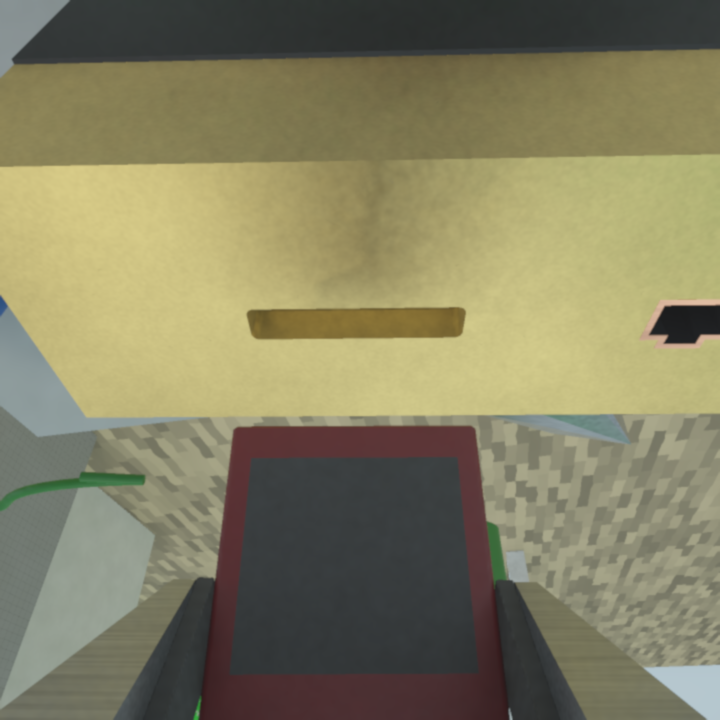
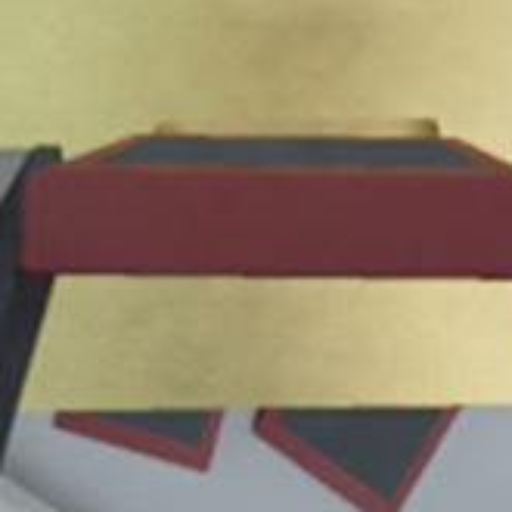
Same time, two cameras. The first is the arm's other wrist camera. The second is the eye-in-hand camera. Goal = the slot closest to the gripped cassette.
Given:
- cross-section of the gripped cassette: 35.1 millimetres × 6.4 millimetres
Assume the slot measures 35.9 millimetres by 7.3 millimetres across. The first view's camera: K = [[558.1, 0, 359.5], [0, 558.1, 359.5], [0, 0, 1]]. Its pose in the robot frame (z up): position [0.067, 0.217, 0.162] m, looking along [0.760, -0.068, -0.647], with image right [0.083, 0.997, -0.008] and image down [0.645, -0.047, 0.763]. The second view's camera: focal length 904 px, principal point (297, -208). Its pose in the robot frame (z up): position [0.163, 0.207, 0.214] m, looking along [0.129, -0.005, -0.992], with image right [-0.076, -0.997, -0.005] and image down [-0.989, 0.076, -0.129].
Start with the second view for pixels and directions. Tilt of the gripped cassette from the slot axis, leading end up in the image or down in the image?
Down
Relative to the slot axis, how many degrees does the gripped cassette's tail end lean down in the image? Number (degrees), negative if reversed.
-10
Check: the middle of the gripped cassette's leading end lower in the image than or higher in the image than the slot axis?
Higher
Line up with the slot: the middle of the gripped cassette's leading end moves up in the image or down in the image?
Down
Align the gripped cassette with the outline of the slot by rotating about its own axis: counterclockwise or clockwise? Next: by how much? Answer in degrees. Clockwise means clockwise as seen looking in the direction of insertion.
1 deg counterclockwise
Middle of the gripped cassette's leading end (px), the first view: (354, 433)
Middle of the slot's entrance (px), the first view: (356, 323)
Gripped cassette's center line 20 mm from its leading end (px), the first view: (354, 575)
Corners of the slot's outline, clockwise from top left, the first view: (244, 309), (467, 307), (461, 337), (252, 339)
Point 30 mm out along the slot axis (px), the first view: (353, 487)
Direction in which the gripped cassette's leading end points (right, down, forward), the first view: [0.00, -0.86, 0.51]
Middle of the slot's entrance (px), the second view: (296, 150)
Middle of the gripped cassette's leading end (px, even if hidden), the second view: (295, 167)
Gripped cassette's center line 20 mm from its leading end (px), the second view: (291, 193)
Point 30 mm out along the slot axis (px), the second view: (294, 236)
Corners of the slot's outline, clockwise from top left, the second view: (152, 122), (439, 117), (441, 178), (152, 183)
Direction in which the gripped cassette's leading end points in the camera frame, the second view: [0.02, 0.29, 0.96]
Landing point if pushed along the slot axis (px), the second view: (296, 123)
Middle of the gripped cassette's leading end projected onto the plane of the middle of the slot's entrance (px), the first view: (356, 336)
